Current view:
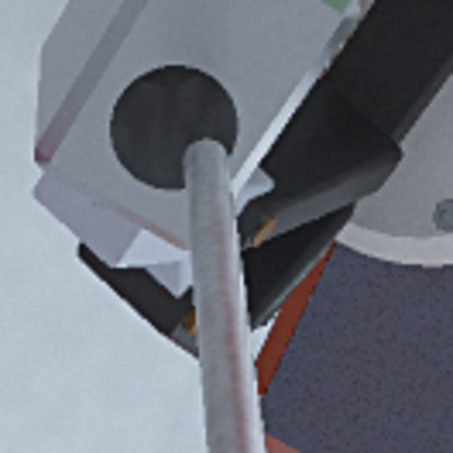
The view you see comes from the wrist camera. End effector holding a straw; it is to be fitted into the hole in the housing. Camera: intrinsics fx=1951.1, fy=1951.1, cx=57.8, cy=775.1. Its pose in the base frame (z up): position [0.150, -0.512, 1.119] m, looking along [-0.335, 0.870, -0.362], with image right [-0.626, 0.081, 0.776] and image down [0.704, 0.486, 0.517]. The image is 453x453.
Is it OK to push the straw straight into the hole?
Yes. It's lined up and straight, so guide it straight in.

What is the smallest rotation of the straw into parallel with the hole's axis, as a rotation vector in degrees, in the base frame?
[0, 0, 0]

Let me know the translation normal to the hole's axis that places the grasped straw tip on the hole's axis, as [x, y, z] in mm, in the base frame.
[1.9, -0.1, -2.4]

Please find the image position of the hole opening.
[174, 129]

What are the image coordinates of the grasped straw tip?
[205, 161]

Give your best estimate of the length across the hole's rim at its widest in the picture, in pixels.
129 px

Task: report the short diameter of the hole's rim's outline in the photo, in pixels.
123 px

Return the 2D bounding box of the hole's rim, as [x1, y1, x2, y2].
[110, 65, 238, 189]

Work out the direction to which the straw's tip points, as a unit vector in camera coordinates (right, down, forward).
[0.01, -0.66, 0.75]

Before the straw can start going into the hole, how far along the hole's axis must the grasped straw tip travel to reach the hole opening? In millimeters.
8.8 mm

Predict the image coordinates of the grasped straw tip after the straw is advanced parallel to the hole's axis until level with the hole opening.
[202, 127]
